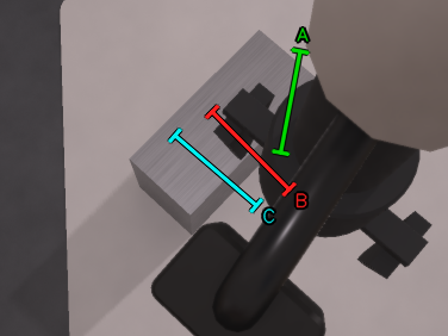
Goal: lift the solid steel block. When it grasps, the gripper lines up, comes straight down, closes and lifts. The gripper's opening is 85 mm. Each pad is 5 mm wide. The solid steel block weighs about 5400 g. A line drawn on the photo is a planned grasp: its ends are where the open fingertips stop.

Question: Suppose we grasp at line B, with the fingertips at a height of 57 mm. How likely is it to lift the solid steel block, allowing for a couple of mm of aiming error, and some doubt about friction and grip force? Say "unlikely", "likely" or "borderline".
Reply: unlikely
